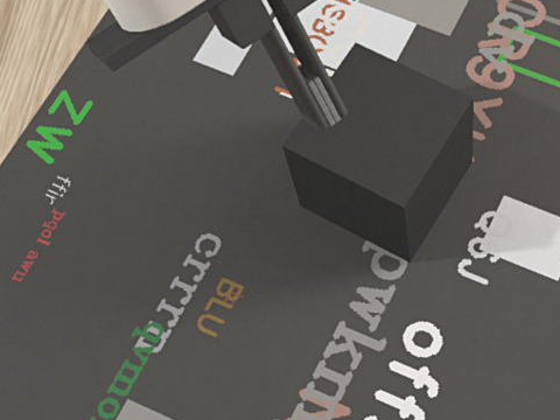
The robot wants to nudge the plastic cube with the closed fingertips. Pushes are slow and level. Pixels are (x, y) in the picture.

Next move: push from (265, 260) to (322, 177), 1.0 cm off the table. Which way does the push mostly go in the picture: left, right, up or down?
up

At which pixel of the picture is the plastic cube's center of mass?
(383, 154)

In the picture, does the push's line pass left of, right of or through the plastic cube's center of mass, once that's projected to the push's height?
Left of it

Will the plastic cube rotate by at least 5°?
Yes.
